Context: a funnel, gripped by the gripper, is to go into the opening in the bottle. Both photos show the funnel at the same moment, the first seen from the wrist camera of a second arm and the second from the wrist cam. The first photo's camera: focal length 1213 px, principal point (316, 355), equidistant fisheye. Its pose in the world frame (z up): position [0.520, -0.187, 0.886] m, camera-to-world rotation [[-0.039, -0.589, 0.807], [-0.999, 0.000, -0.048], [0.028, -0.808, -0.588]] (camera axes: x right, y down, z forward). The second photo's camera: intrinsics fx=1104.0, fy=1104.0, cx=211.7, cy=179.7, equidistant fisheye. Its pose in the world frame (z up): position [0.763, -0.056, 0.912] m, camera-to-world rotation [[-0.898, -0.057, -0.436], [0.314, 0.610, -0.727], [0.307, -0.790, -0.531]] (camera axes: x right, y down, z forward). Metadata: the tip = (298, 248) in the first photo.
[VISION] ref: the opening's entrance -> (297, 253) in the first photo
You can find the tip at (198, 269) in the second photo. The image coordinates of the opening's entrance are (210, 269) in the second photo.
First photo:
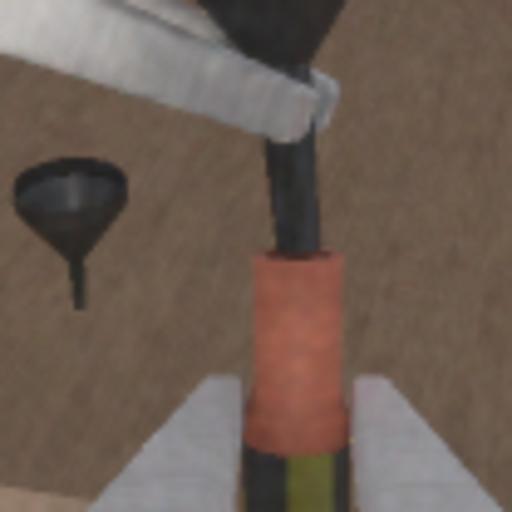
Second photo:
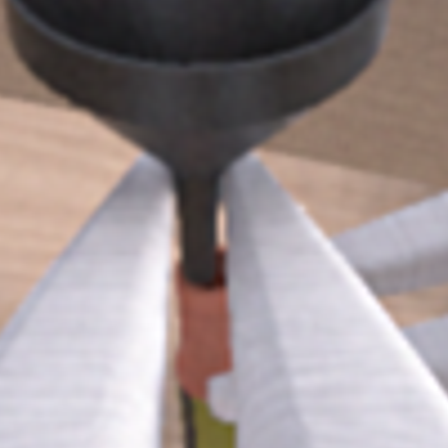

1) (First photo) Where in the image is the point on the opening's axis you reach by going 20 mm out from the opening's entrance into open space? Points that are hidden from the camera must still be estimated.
(299, 119)
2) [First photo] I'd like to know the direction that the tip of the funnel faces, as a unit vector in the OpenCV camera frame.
[0.09, 0.96, 0.27]
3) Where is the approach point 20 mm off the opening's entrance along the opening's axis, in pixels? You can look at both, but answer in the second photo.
(205, 187)
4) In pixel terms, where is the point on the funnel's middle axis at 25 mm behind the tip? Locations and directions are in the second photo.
(197, 174)
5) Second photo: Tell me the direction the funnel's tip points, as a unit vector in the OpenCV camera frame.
[-0.01, 0.70, 0.72]
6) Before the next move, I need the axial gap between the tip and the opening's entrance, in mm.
0.5
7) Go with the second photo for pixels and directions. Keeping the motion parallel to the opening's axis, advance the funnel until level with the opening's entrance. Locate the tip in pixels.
(198, 271)
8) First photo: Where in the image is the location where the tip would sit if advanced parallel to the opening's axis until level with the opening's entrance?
(298, 251)
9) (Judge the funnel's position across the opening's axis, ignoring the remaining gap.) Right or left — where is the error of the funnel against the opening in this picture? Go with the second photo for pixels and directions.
Left
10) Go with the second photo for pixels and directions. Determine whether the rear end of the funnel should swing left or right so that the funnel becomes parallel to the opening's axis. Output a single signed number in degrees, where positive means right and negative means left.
-2
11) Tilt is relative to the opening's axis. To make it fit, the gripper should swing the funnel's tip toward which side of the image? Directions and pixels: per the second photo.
Right
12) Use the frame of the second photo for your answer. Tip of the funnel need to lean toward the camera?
Yes
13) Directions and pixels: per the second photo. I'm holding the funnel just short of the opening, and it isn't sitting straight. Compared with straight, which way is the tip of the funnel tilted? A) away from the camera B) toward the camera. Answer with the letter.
A
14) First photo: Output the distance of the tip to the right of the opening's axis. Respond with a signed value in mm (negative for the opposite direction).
+0.2
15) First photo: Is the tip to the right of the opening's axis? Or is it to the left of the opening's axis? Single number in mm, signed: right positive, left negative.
+0.2
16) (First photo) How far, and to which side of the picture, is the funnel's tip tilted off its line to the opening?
6° to the right
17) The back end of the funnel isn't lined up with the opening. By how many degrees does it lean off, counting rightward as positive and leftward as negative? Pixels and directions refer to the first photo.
-6°
